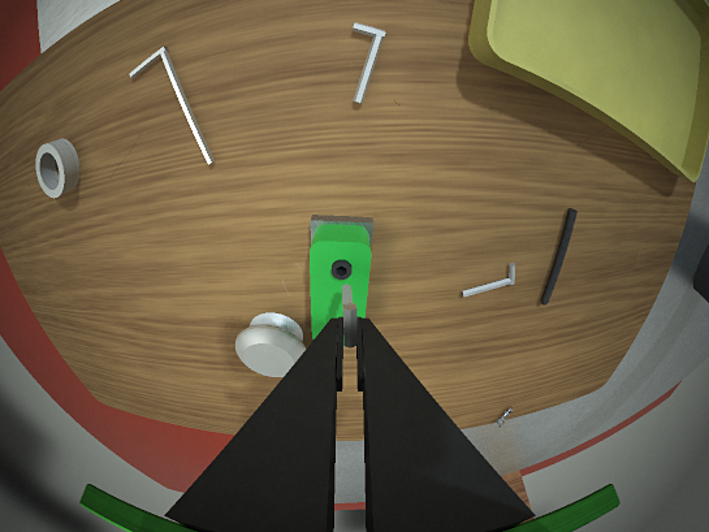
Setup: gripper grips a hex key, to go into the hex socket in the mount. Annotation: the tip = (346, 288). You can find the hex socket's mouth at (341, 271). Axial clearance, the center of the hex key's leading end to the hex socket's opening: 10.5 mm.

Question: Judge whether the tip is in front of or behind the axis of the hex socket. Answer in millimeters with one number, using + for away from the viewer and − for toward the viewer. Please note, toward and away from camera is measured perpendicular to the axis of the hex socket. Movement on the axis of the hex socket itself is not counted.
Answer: 1
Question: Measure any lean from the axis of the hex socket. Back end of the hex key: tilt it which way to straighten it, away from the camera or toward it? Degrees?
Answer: Away from the camera, 8°
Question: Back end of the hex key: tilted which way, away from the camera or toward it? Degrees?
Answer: Toward the camera, 8°
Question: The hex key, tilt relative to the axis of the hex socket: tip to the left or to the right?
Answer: Left
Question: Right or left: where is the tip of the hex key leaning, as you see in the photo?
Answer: left
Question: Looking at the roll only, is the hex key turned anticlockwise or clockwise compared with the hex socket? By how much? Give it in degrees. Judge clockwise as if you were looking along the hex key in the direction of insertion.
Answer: Hard to tell from this view: somewhere between 15° clockwise and 21° anticlockwise. I'd look again from closer, or from another side.
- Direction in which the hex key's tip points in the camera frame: [-0.05, -0.34, 0.94]
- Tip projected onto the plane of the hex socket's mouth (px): (346, 273)
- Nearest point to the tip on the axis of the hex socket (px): (340, 286)
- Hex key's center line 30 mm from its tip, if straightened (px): (345, 345)
